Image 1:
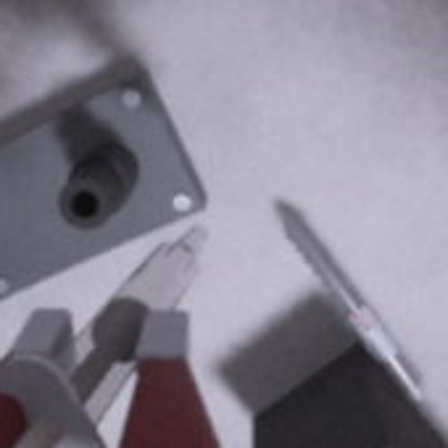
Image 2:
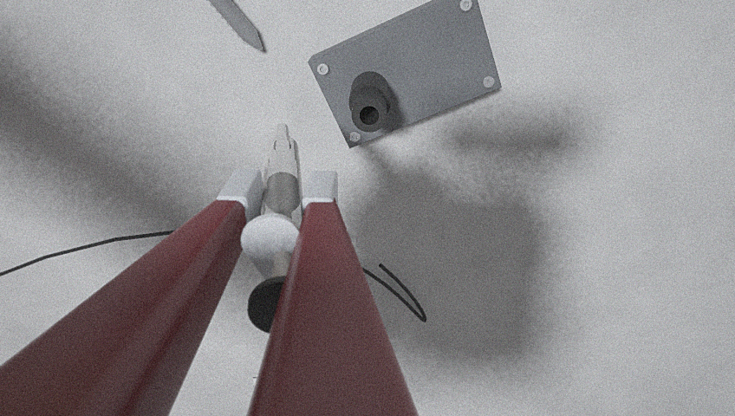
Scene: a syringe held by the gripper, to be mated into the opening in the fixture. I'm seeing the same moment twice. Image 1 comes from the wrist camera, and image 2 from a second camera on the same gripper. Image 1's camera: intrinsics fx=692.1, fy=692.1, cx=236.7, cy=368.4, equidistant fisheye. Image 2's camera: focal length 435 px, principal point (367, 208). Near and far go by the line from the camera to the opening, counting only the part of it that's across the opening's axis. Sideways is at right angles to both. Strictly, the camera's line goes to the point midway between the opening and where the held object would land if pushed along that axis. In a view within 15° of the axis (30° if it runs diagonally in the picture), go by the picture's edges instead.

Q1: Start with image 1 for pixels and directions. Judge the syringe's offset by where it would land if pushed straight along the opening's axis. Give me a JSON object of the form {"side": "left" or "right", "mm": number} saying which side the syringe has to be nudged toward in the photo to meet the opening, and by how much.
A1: {"side": "left", "mm": 29}

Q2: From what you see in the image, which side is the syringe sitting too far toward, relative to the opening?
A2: The right

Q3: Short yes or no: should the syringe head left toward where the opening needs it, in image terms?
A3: Yes

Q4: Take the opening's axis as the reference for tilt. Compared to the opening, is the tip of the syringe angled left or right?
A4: Right.

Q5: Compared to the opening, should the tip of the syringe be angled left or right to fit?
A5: Left.
